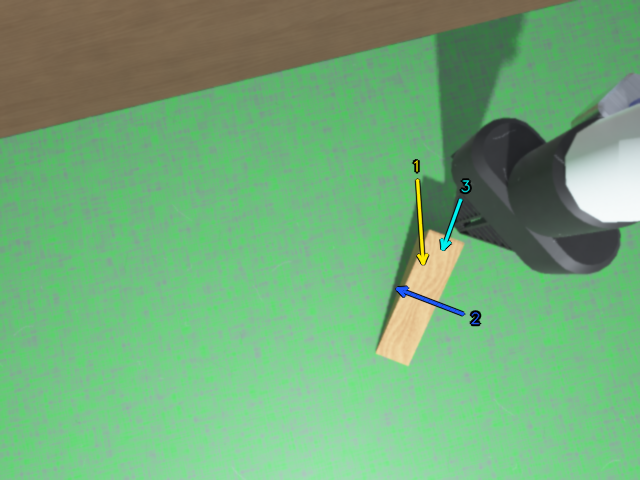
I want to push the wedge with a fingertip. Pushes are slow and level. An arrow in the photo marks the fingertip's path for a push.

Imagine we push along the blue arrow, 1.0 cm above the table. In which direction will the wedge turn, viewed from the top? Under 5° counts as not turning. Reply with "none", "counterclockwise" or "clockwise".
clockwise
